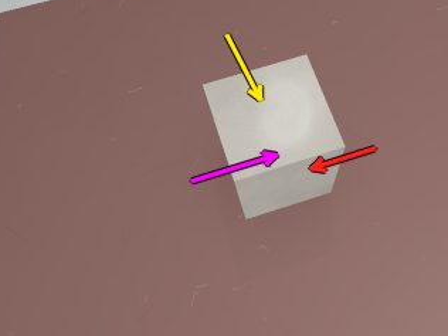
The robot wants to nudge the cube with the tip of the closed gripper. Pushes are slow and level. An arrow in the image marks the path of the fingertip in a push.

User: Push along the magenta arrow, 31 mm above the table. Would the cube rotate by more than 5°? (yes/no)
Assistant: yes
